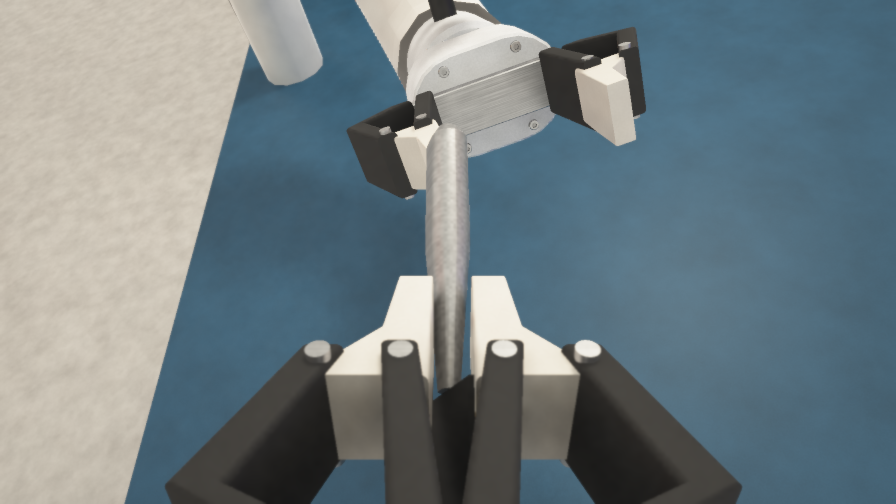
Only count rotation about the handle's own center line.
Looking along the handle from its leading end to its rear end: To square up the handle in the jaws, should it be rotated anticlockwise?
no
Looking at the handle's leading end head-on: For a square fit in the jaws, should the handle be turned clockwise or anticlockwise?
clockwise
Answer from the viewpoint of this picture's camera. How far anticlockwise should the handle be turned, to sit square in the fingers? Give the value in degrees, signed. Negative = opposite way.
+19
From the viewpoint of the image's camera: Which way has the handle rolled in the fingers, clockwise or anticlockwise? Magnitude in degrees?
19° clockwise
